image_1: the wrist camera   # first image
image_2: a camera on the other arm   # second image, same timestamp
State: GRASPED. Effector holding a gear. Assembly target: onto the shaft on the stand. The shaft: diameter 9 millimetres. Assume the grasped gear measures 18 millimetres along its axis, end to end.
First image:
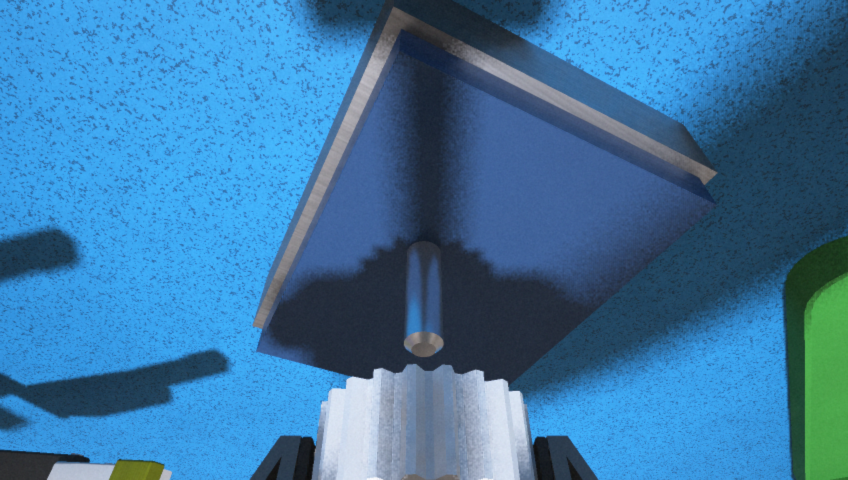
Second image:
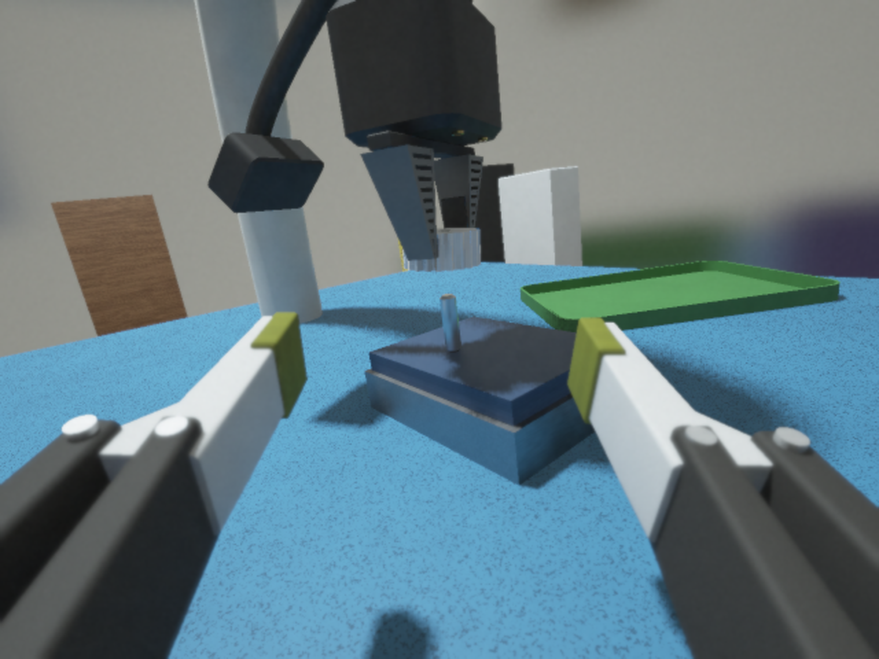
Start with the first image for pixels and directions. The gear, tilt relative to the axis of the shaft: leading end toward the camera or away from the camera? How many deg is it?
4° toward
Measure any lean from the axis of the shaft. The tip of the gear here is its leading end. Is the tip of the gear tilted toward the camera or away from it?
toward
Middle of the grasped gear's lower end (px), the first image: [423, 414]
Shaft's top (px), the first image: [423, 349]
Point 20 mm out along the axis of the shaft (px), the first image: [423, 435]
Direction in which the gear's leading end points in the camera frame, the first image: [-0.01, -0.74, 0.68]
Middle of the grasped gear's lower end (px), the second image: [442, 265]
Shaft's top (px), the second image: [447, 294]
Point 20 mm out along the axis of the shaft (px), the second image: [442, 257]
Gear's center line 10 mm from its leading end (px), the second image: [441, 246]
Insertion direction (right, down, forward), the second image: [0.13, 0.96, 0.27]
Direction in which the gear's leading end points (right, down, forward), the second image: [0.06, 0.96, 0.29]
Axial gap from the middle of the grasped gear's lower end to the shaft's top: 15.9 mm
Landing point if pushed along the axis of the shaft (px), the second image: [446, 294]
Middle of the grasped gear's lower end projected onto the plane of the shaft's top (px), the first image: [424, 348]
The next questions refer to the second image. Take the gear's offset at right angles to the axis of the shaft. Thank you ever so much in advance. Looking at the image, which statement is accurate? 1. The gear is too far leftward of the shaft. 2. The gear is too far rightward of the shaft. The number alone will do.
1
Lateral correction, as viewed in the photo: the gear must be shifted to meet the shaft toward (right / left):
Right
